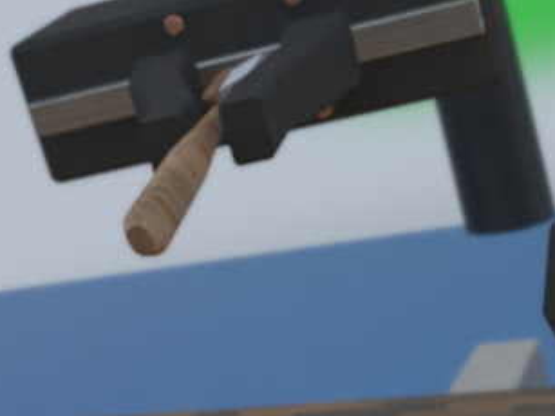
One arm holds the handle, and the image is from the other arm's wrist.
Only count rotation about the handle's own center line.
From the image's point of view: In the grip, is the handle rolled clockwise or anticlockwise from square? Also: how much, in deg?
anticlockwise, 18°

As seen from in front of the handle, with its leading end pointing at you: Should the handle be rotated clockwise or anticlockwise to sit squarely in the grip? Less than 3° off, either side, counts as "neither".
clockwise

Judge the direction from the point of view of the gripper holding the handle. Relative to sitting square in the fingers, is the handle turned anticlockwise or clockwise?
clockwise

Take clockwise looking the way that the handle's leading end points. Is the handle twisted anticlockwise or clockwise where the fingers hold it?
clockwise
